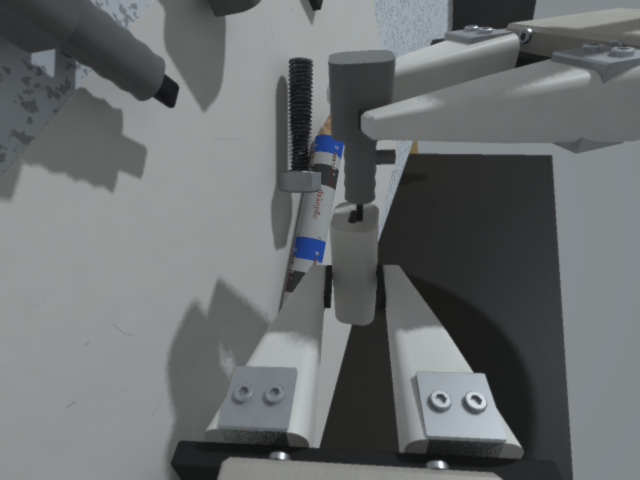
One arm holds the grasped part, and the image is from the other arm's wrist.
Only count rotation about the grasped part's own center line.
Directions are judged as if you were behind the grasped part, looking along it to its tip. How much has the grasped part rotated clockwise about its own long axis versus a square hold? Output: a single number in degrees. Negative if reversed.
+20
